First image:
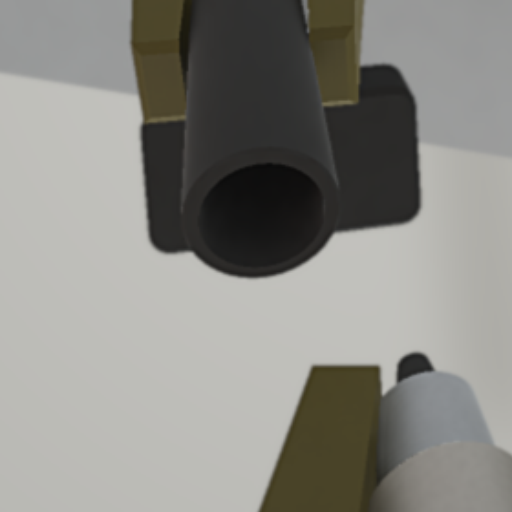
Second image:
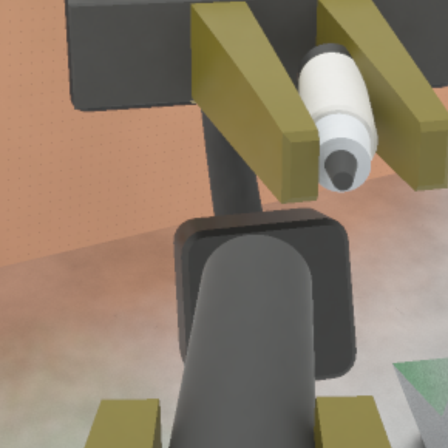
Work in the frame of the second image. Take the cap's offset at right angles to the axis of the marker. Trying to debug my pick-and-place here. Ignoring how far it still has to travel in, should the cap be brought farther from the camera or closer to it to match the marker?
Closer
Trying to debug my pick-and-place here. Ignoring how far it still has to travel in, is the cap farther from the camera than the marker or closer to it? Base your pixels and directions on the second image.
Farther
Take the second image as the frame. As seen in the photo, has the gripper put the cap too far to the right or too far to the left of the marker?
It has put it too far to the left.
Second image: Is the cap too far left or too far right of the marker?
left
